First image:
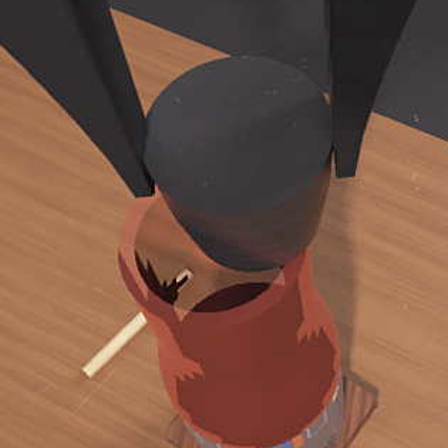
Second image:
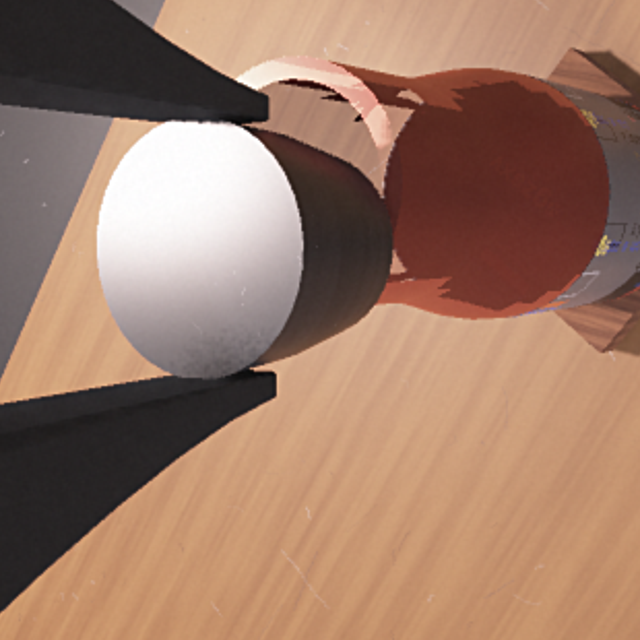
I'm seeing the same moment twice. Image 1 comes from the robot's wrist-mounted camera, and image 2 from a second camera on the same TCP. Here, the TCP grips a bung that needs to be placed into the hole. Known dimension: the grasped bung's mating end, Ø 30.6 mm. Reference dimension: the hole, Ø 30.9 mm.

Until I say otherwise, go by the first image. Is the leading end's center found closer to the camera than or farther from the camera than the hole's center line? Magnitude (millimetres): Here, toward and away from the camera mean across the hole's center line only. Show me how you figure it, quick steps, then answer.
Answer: The first image: leading end at (255, 212), hole at (212, 240)
The second image: leading end at (313, 245), hole at (289, 185)
Let g be the gap along the axis, d the offset away from the first image's camera, and s the offset to the right in the first image
s ≈ 9.5 mm
In the first image it looks 2.5 mm out along the axis: 0.5 g + 0.86 d - 0.05 s = 2.5
In the second image it looks -3.8 mm out along the axis: 0.57 g - 0.79 d - 0.23 s = -3.8
Solving: g = 1.1 mm, d = 2.8 mm
=> farther, 2.8 mm
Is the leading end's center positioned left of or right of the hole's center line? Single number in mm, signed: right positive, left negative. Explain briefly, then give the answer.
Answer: Leading end at (255, 212), hole at (212, 240)
Gap along the axis ≈ 1.1 mm
Pushed straight in, it lands at (255, 215)
Its miss has a component of 48.3 px right
Scale that way ≈ 5.09 px/mm
Offset = 48.3 / 5.09 = 9.5 mm
=> 9.5
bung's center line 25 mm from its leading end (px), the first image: (238, 138)
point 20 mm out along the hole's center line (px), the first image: (194, 185)
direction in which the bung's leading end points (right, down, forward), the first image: [0.04, 0.45, 0.89]
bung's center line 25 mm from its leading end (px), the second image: (203, 248)
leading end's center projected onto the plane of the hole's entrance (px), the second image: (317, 244)
